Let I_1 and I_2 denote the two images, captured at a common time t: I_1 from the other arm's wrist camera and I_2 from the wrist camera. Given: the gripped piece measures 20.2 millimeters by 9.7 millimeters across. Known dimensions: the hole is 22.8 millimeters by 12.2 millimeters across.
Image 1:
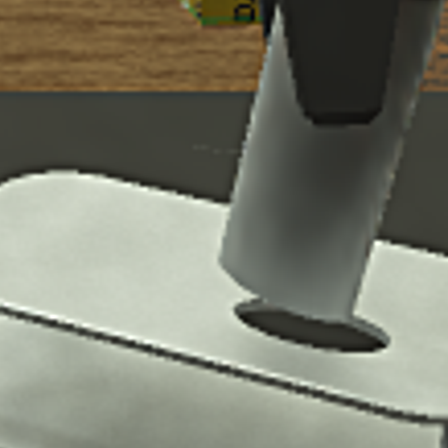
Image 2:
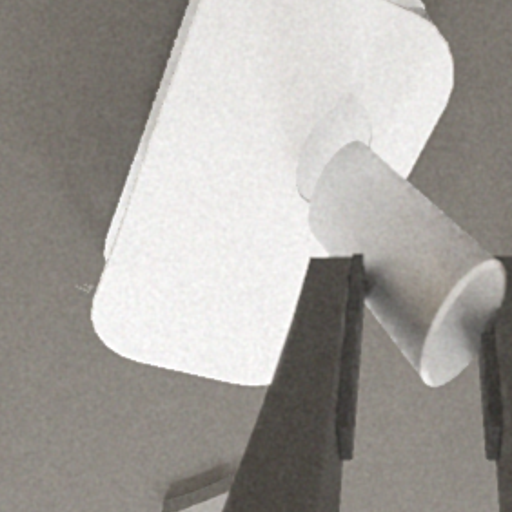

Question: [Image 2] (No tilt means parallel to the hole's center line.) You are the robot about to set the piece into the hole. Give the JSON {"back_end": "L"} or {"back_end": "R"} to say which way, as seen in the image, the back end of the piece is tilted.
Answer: {"back_end": "R"}
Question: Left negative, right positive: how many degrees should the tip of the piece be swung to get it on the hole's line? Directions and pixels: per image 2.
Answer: 14°
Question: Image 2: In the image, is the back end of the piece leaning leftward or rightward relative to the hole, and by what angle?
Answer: Rightward, 14°
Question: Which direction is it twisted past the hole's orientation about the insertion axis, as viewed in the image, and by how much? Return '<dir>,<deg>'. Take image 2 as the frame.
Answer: clockwise,2
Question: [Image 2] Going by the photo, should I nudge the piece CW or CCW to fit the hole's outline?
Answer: Nudge it 2° CCW.
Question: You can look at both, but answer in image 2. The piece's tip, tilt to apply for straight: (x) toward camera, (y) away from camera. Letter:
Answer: x
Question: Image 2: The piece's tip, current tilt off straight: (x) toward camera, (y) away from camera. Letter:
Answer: y
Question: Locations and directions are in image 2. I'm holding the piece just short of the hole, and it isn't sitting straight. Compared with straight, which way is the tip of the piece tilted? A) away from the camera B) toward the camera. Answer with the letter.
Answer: A
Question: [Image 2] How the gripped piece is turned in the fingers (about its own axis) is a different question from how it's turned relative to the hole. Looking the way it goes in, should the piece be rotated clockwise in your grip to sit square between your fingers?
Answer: No
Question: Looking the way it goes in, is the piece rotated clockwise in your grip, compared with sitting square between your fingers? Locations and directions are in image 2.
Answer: Yes
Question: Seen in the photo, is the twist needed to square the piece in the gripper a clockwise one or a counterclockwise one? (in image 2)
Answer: It's a counterclockwise twist.
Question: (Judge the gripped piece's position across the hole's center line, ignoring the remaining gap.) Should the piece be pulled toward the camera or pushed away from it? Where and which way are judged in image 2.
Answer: pulled
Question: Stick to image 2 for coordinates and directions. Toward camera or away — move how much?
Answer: 4.2 mm toward the camera.
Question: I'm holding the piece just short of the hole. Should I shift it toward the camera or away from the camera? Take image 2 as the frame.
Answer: I should shift it toward the camera.
